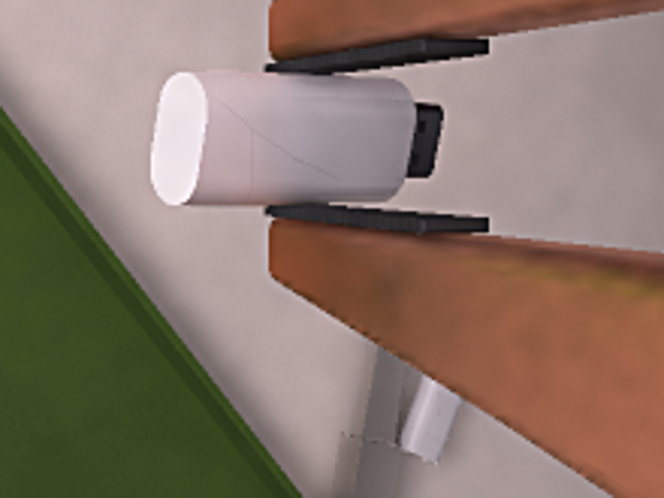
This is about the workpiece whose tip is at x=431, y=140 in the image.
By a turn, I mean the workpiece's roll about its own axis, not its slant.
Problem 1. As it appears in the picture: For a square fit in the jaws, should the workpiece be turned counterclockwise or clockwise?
Counterclockwise
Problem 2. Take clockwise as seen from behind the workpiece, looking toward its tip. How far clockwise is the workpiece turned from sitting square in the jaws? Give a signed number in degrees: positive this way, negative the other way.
14
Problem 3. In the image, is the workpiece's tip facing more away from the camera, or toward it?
Away
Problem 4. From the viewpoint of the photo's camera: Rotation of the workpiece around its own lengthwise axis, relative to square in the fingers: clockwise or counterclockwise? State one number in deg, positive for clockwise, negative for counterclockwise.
14
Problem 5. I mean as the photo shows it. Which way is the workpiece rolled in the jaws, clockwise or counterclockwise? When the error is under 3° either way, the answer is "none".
Clockwise
